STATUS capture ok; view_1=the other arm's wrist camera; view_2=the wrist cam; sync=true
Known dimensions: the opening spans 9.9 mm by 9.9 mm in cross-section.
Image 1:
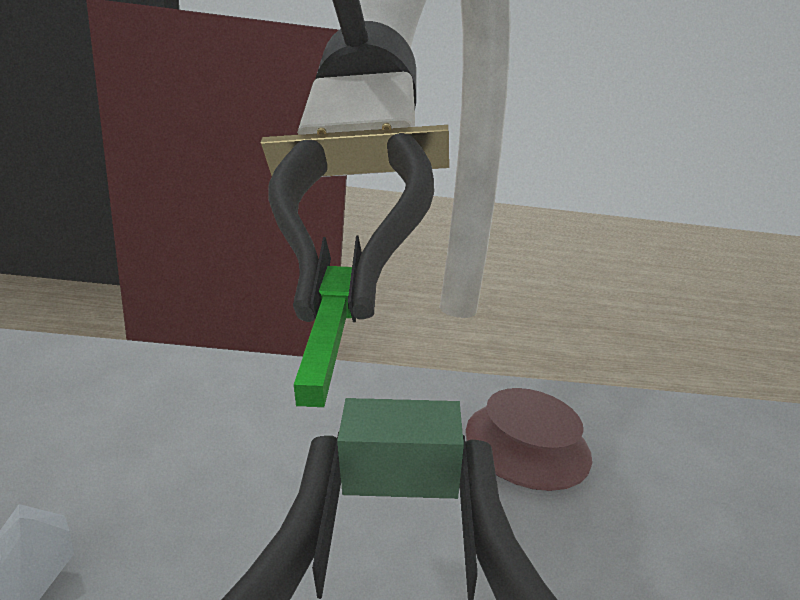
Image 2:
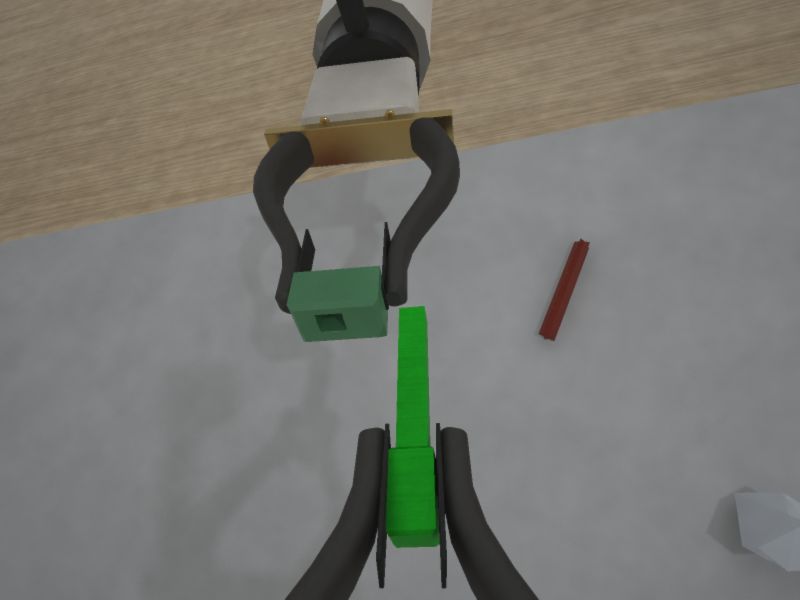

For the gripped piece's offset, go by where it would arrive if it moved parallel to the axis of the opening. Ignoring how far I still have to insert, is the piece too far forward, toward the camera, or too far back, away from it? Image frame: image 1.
It's too far forward.
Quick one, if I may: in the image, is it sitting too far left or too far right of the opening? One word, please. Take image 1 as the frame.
left
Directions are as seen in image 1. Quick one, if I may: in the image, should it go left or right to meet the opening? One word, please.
right
